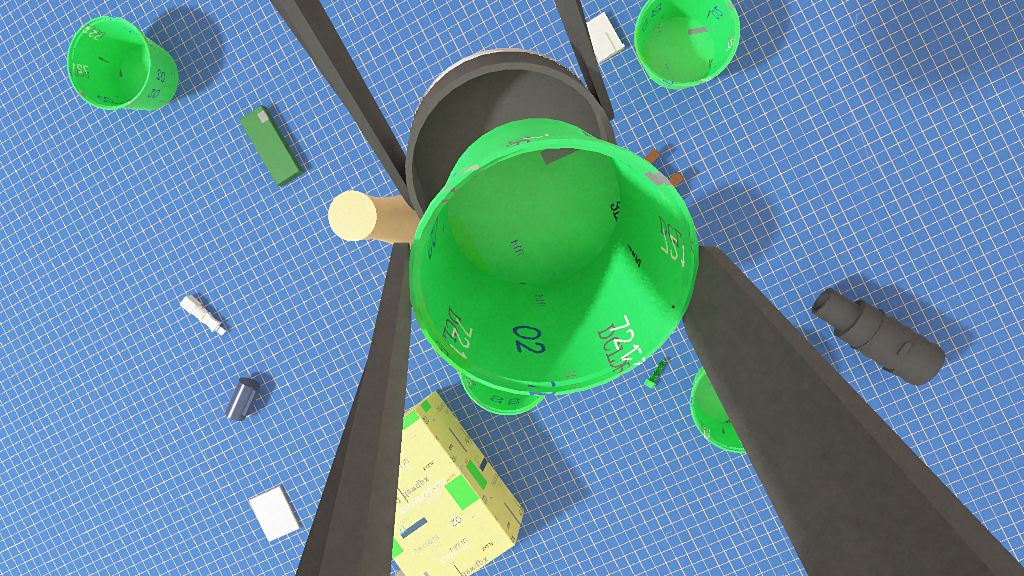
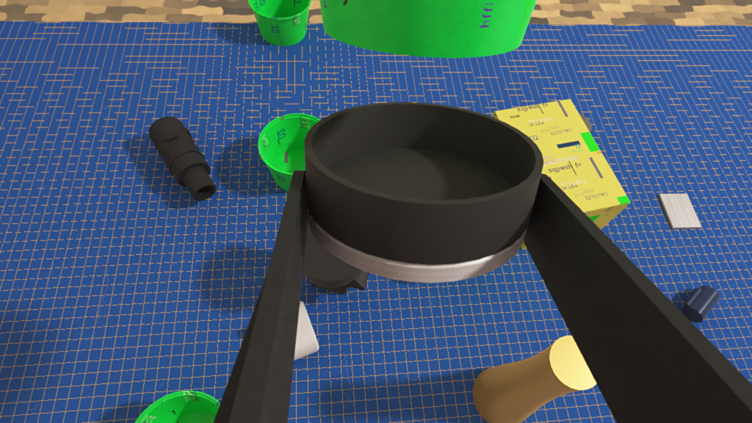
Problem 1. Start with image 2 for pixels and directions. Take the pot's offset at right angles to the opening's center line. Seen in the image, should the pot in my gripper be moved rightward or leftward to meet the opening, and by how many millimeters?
Rightward, 3.1 mm
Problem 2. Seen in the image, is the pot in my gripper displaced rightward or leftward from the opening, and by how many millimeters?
Leftward, 3.1 mm
